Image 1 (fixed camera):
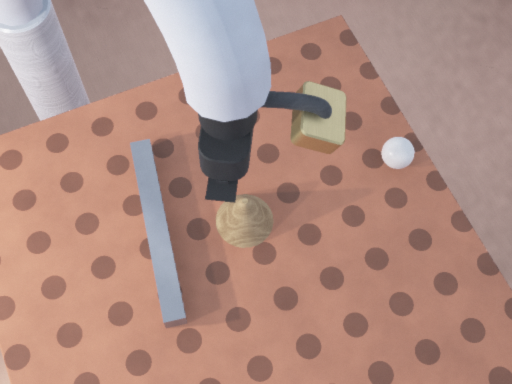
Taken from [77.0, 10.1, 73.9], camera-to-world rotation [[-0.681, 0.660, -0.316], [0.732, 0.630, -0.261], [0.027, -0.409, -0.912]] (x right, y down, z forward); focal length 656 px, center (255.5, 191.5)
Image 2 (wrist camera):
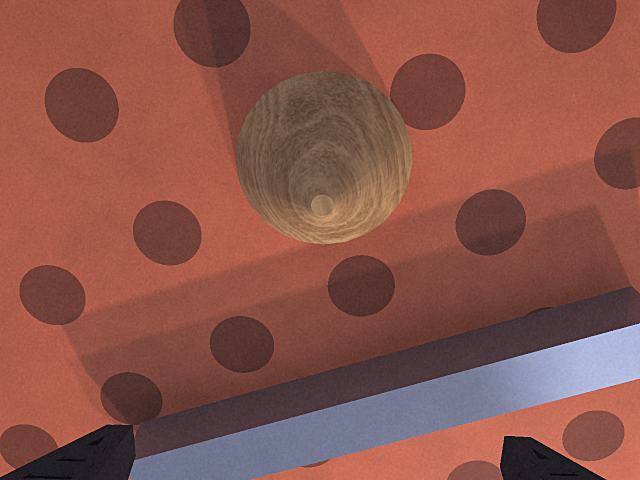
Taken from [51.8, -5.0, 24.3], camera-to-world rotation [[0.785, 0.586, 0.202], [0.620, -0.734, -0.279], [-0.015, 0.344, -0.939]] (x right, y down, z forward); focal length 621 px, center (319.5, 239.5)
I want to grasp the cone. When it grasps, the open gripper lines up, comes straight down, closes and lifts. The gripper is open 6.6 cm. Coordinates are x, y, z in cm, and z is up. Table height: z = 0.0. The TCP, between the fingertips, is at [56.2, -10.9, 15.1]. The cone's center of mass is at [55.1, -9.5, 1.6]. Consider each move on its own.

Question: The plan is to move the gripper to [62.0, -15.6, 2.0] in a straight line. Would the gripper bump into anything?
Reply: Yes

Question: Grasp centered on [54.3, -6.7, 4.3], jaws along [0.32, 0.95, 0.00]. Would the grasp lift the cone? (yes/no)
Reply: no
